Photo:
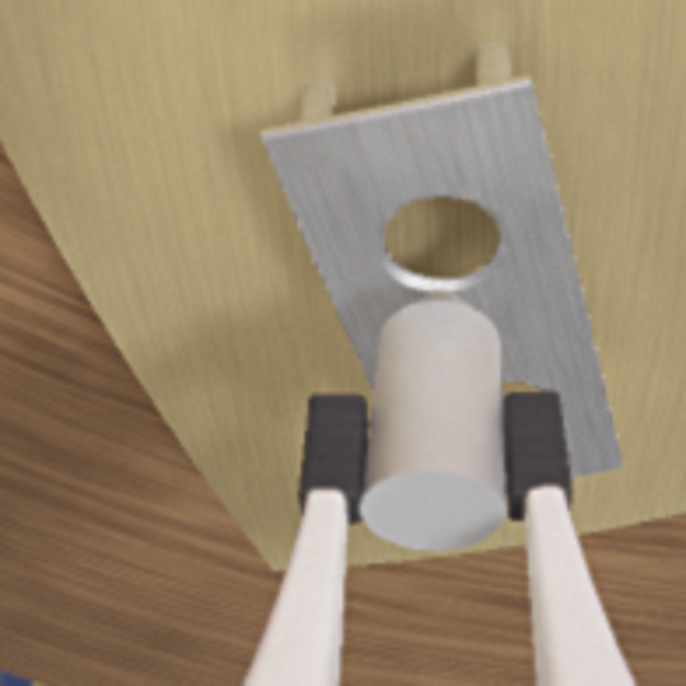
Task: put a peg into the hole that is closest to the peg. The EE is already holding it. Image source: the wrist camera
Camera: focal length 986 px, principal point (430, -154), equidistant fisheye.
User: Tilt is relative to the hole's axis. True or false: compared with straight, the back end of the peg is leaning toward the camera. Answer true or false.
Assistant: true
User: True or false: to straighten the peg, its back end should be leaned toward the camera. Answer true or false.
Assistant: false
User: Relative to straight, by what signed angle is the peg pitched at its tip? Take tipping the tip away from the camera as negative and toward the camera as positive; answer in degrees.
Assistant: -4°
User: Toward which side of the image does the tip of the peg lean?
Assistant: Right
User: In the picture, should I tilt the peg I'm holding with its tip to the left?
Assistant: Yes
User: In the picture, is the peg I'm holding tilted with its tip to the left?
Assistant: No
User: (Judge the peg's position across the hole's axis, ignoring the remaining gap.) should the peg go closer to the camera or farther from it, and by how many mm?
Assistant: closer to the camera, 9.1 mm
